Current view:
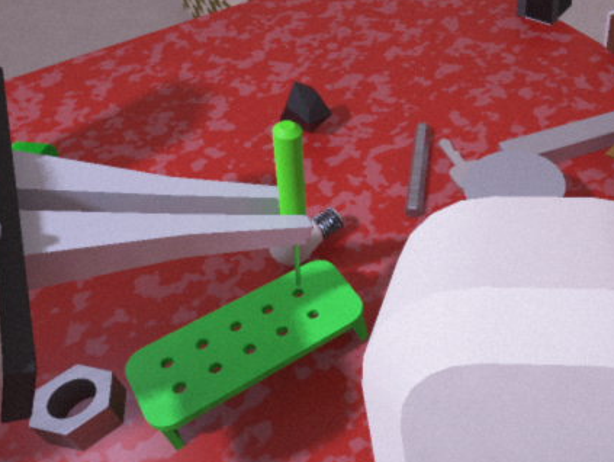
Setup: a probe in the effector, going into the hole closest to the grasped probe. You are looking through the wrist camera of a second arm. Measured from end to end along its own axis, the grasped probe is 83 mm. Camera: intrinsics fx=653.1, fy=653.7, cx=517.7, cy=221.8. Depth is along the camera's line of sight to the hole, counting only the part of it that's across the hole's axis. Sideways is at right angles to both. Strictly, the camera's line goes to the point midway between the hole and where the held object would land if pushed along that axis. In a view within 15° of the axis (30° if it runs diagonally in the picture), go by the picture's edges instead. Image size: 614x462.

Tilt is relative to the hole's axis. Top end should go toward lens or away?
away

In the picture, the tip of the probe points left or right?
left

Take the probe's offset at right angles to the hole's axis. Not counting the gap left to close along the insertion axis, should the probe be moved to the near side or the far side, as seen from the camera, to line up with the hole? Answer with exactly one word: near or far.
far

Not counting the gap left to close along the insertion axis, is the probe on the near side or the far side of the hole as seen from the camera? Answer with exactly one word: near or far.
near

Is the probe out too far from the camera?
No
